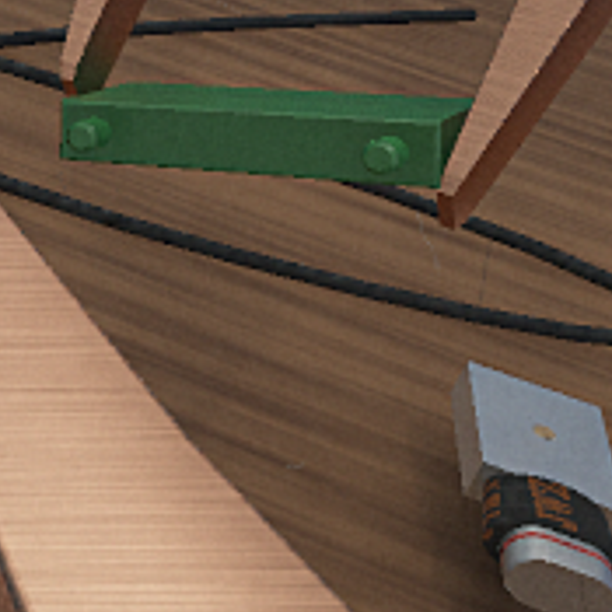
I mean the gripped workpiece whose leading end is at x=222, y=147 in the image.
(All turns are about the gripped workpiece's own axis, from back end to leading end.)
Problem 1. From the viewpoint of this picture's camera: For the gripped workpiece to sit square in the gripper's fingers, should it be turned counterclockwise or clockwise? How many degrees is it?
Clockwise, 14°
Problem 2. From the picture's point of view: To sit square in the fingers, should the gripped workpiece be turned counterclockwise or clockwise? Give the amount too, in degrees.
Clockwise, 14°
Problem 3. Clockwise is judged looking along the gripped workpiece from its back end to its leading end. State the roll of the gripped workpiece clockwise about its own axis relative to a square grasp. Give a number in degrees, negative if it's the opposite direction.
14
